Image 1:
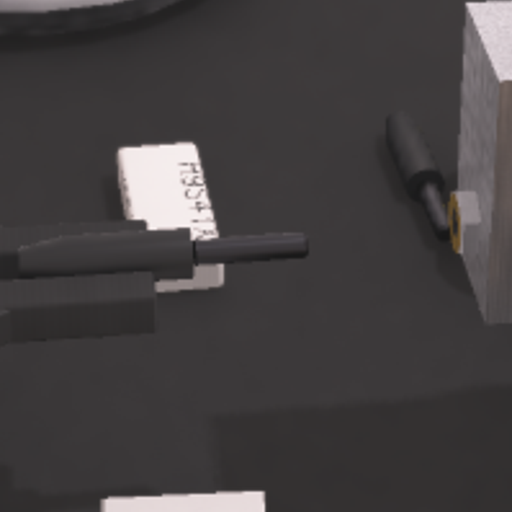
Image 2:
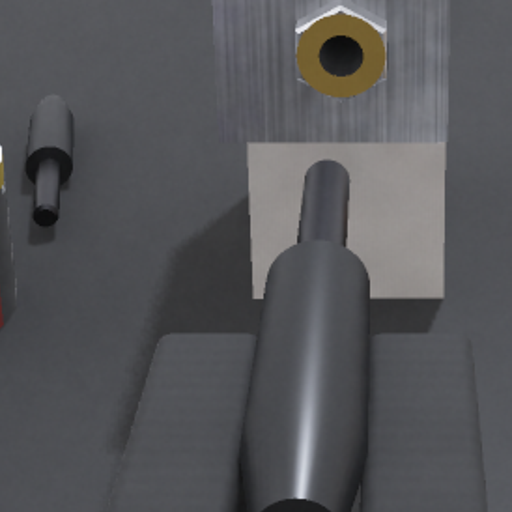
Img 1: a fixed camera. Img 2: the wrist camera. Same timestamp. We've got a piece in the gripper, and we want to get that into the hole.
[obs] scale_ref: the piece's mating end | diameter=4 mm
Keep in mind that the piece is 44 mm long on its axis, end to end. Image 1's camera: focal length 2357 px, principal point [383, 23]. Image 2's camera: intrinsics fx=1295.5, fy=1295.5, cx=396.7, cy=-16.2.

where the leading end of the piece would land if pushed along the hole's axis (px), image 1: [453, 235]
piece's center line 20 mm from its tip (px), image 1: [178, 253]
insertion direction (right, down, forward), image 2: [0.00, -0.31, 0.95]
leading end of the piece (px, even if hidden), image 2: [327, 177]
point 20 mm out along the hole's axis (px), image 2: [332, 137]
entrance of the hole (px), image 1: [455, 222]
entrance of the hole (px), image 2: [341, 56]
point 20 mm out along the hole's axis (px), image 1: [327, 231]
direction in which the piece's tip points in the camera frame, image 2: [-0.01, -0.31, 0.95]
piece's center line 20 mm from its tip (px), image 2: [316, 300]
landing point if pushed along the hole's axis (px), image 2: [337, 77]
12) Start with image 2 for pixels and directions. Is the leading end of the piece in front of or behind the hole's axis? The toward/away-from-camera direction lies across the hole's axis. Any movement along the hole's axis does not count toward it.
behind
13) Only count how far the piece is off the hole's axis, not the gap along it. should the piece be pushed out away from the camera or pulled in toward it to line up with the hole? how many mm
pulled in toward the camera, 2.5 mm
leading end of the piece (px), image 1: [307, 244]
